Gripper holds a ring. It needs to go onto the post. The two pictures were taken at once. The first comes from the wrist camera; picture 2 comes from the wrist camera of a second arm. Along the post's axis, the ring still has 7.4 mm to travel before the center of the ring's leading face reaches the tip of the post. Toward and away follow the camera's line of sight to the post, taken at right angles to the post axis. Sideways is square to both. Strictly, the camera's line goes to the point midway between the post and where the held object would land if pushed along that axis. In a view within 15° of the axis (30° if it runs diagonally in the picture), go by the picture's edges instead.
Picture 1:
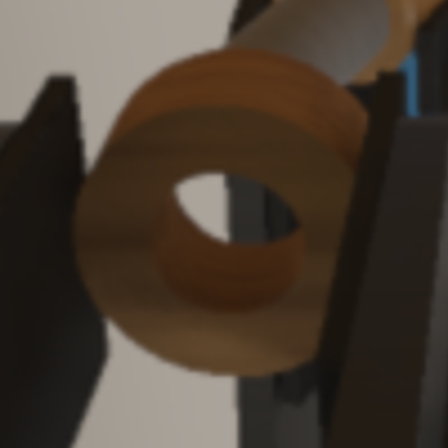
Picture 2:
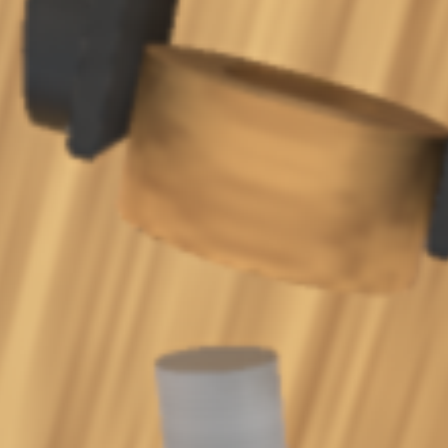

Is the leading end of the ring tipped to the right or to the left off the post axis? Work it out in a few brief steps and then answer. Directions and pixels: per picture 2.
Leading end at [268, 246]
10 mm back along its center line: [302, 86]
If it were straight, that would be at [253, 80]
The difference has a component of 48.2 px to the right
At about 16.46 px/mm, that's 48.2 / 16.46 = 2.9 mm
Its tail end leans asin(2.9 / 10) = 17° that way, so its leading end points to the left
Answer: Left
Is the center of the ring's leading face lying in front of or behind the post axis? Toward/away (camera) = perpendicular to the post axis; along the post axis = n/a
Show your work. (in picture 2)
Picture 2: leading end at [268, 246], post at [216, 358]
Picture 1: leading end at [248, 179], post at [236, 109]
Let g be the gap along the axis, d the offset away from picture 2's camera, and s the offset to the right in picture 2
s ≈ 3.9 mm
In picture 2 it looks 6.7 mm out along the axis: 0.98 g + 0.21 d = 6.7
In picture 1 it looks 4.0 mm across the axis (down is positive): -0.83 d + 0.56 s = 4.0
Solving: g = 7.3 mm, d = -2.2 mm
Answer: In front
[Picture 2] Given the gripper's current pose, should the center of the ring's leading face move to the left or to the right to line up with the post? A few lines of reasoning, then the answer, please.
Leading end at [268, 246], post at [216, 358]
Gap along the axis ≈ 7.4 mm
Pushed straight on, it lands at [278, 362]
Its miss has a component of 61.0 px to the right
Scale that way ≈ 15.5 px/mm
Offset = 61.0 / 15.5 = 3.9 mm
Answer: Left
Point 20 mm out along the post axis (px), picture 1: [97, 232]
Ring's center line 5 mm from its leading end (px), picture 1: [237, 211]
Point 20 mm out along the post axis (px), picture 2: [184, 35]
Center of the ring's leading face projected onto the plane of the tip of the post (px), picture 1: [293, 136]
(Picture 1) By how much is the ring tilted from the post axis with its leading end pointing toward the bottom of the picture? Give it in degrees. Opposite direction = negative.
-12
